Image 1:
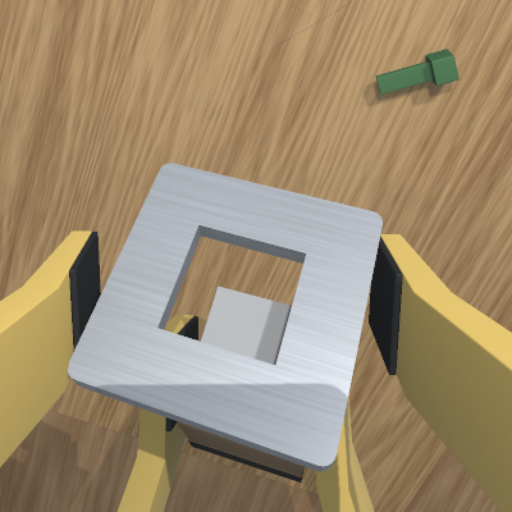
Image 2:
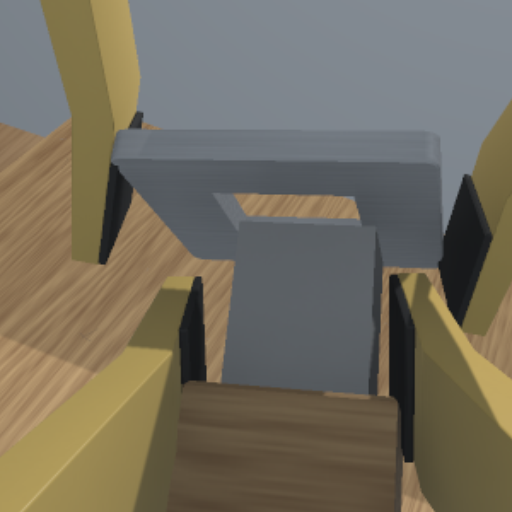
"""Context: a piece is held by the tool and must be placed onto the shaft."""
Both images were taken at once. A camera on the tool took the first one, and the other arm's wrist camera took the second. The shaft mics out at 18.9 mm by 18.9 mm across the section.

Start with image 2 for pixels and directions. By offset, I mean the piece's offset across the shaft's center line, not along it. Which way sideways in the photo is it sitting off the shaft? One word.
left

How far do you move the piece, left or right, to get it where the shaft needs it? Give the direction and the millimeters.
3.5 mm right

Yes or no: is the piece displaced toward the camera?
No

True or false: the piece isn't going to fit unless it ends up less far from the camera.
True

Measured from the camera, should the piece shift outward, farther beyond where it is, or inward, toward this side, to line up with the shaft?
Inward

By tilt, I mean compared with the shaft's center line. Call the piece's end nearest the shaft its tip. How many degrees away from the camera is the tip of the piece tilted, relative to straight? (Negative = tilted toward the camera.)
-3°
